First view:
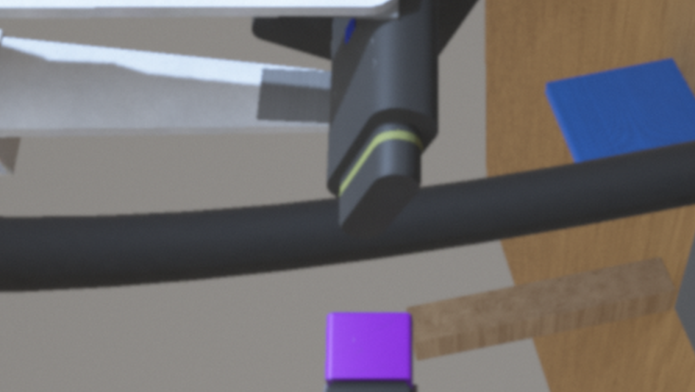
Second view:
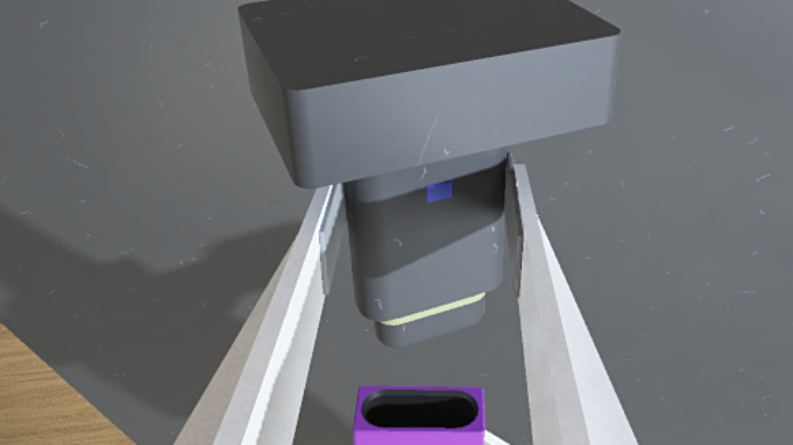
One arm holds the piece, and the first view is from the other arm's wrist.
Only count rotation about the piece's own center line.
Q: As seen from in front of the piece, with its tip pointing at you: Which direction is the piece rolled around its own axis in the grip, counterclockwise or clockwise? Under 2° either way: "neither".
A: clockwise
